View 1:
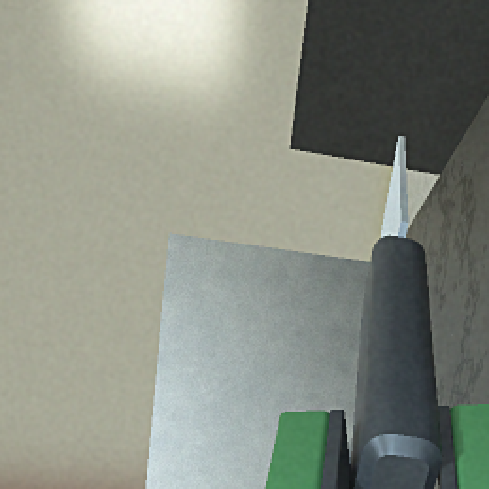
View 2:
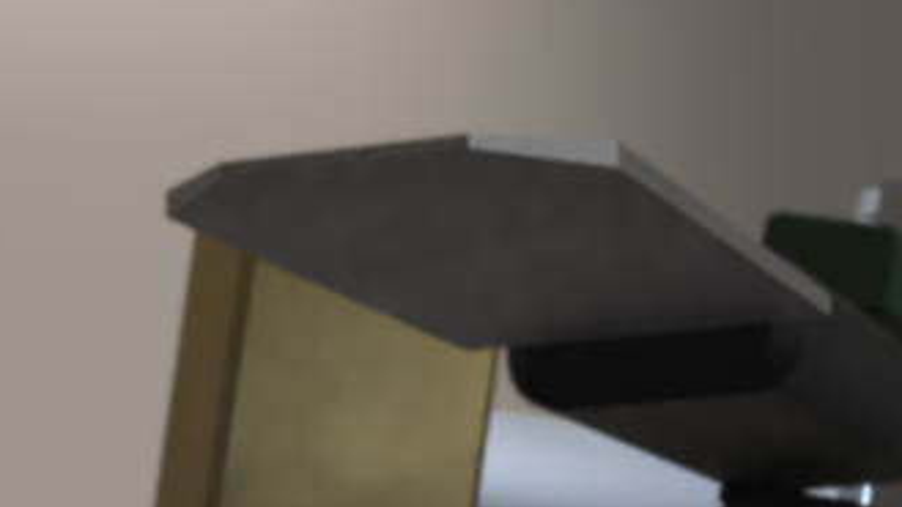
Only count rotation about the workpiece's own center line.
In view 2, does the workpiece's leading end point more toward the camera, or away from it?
toward
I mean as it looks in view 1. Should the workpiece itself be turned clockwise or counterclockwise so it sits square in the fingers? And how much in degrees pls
counterclockwise, 14°
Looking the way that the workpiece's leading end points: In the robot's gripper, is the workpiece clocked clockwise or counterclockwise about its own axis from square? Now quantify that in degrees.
clockwise, 14°
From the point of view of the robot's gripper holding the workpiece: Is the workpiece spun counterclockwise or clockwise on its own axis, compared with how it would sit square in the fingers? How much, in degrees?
clockwise, 14°
